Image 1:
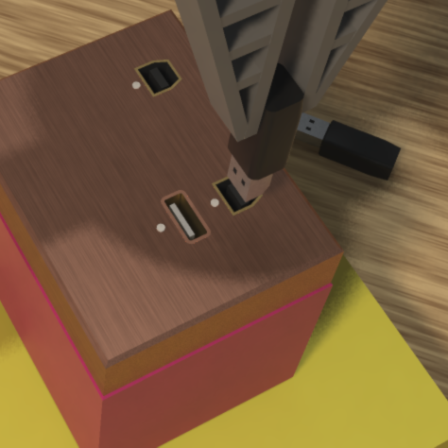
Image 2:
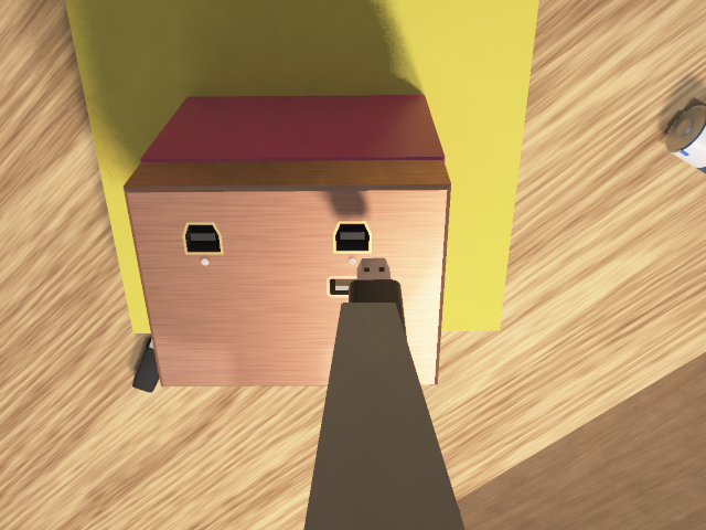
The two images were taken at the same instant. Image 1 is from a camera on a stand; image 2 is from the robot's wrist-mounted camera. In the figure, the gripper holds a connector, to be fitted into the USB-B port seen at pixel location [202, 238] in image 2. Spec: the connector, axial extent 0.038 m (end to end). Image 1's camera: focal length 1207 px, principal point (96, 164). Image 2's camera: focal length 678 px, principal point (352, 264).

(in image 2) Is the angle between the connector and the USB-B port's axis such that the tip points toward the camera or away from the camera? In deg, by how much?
0°
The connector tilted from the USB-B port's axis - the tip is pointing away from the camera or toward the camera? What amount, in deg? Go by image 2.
0°
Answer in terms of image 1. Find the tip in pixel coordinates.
(249, 183)
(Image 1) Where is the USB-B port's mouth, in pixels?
(159, 75)
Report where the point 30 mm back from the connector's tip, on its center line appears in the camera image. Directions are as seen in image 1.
(268, 109)
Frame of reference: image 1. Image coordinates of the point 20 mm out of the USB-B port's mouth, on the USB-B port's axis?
(165, 27)
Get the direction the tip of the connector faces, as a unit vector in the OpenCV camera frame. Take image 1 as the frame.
[-0.02, 0.53, 0.85]
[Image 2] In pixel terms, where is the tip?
(373, 270)
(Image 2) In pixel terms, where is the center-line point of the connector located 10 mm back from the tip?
(374, 292)
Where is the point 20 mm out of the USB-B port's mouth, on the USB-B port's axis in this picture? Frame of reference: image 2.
(185, 278)
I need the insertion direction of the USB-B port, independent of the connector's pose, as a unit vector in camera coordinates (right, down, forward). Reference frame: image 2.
[0.00, -0.50, 0.87]
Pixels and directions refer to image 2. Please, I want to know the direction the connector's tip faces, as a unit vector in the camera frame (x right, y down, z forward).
[0.00, -0.50, 0.87]
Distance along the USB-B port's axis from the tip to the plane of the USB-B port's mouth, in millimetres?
13.4 mm
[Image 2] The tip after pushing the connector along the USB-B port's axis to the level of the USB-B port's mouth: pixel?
(372, 244)
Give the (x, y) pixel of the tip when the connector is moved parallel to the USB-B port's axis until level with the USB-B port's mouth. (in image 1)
(242, 211)
